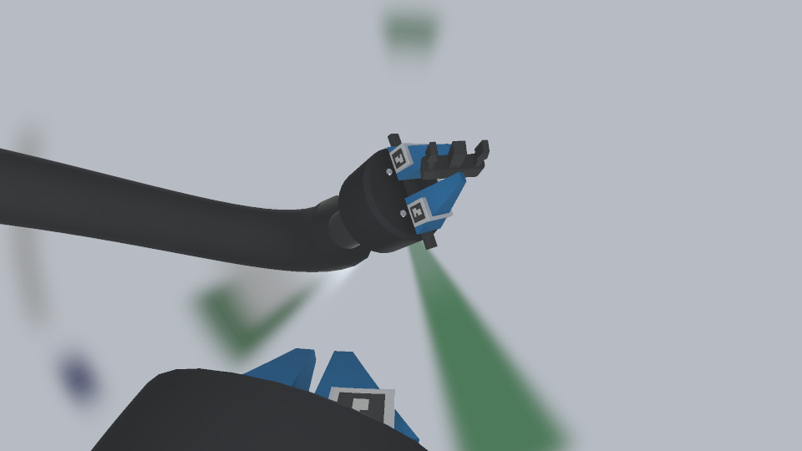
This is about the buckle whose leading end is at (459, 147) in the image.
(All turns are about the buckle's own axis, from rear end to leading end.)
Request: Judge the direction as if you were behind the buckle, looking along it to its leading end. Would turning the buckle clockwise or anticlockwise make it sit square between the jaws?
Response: clockwise
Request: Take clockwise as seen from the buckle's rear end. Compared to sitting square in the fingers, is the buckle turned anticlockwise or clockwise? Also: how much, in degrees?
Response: anticlockwise, 14°
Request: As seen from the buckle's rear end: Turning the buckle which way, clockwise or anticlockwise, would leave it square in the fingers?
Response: clockwise
